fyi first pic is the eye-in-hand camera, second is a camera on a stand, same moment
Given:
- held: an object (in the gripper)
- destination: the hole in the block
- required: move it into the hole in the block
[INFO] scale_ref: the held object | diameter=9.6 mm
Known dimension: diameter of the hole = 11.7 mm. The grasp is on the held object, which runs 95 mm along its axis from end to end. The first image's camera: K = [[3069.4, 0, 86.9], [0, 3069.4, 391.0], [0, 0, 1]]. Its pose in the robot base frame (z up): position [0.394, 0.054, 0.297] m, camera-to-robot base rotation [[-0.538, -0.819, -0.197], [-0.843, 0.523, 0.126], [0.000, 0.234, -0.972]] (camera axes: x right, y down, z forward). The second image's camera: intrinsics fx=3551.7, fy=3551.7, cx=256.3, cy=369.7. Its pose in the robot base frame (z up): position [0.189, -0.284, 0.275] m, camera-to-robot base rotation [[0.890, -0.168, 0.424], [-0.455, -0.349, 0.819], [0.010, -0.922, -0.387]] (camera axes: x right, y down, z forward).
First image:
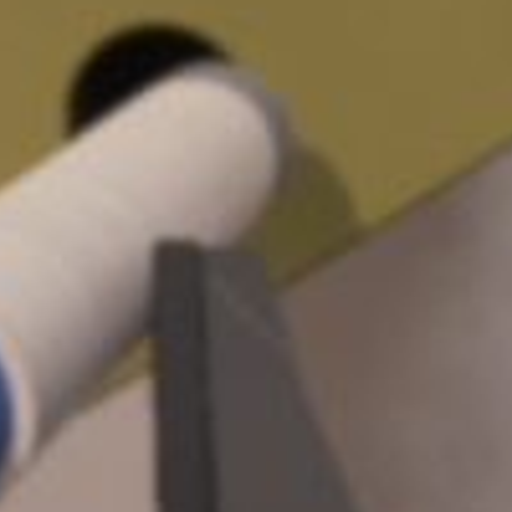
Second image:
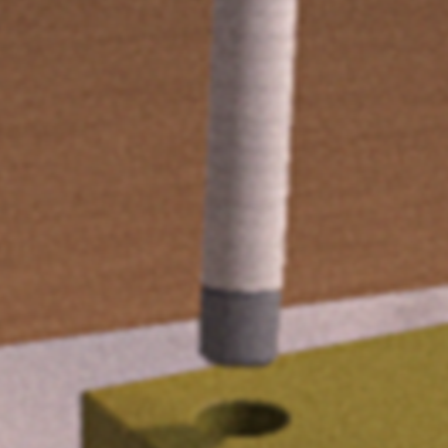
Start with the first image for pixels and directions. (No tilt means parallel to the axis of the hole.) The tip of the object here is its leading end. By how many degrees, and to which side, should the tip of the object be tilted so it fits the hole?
11° to the left
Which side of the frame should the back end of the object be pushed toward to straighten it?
Right
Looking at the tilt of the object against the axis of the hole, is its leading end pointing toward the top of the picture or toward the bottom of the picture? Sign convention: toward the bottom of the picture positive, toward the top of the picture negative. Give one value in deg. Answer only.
+1
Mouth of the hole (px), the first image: (157, 117)
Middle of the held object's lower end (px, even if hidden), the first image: (218, 141)
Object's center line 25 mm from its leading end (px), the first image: (144, 205)
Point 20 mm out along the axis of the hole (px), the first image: (165, 169)
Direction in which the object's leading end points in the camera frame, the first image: [0.20, -0.21, 0.96]
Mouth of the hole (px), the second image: (240, 417)
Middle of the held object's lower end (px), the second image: (237, 362)
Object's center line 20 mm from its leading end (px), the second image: (245, 196)
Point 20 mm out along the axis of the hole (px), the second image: (242, 263)
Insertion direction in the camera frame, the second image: [-0.01, 0.92, 0.39]
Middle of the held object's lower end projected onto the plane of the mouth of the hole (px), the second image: (236, 429)
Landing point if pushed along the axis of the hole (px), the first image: (212, 120)
